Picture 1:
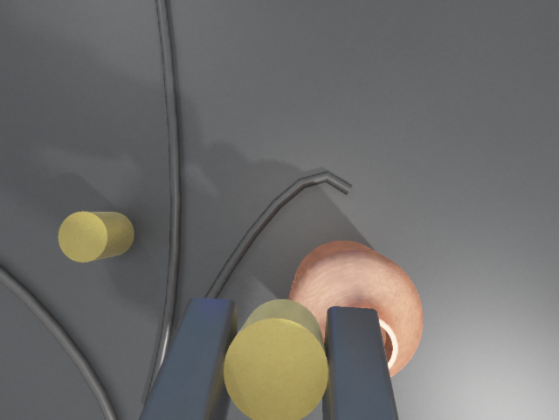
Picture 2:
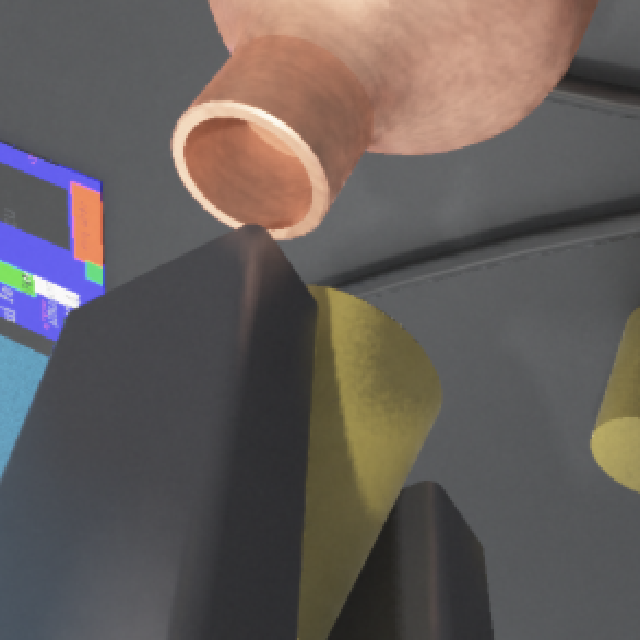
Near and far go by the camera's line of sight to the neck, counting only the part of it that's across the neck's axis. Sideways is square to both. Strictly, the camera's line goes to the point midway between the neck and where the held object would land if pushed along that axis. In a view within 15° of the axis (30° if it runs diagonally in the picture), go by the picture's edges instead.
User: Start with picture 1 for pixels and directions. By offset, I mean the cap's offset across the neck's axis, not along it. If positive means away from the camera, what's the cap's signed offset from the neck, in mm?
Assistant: -4.9 mm
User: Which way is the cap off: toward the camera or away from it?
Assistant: Toward the camera, 4.9 mm.
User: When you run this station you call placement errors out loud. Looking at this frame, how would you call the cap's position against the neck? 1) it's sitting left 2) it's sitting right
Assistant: 1
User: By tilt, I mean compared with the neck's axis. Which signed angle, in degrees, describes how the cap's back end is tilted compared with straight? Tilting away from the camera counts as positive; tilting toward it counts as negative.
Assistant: -2.7°
